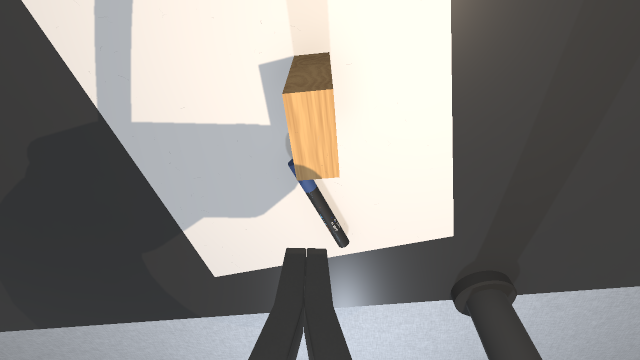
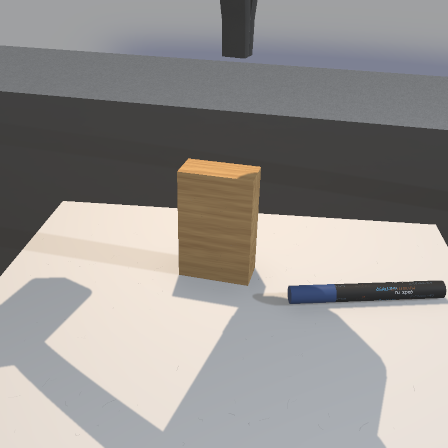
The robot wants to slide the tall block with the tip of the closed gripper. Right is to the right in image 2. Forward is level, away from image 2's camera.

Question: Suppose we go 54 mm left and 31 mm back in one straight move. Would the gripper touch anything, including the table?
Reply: No.
